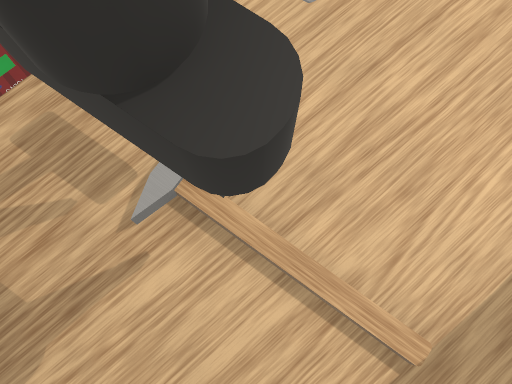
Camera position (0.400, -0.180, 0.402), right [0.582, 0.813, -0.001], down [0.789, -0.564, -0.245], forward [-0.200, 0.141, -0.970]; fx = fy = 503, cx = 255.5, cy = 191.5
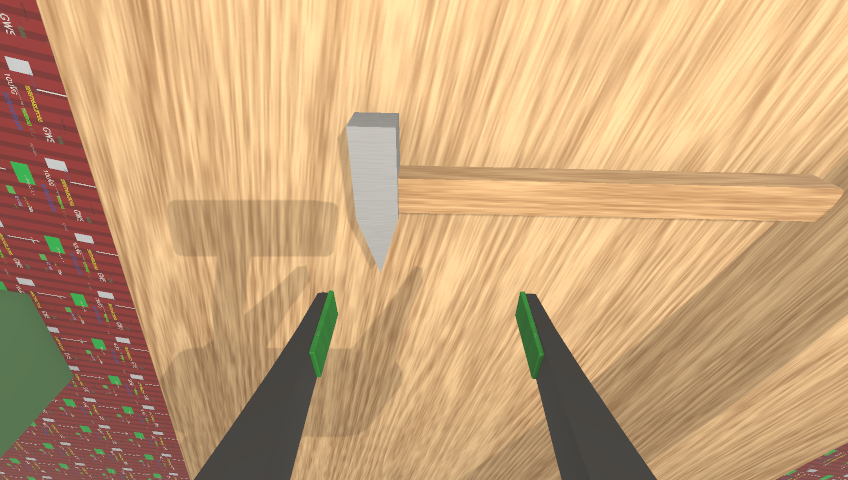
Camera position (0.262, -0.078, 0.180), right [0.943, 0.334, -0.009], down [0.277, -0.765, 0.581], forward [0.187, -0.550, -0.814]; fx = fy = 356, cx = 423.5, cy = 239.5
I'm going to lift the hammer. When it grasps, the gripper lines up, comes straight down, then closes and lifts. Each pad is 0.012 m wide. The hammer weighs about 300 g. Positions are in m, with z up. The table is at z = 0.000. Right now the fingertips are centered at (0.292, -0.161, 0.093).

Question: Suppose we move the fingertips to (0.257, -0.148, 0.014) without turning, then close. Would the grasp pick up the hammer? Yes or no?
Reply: Yes
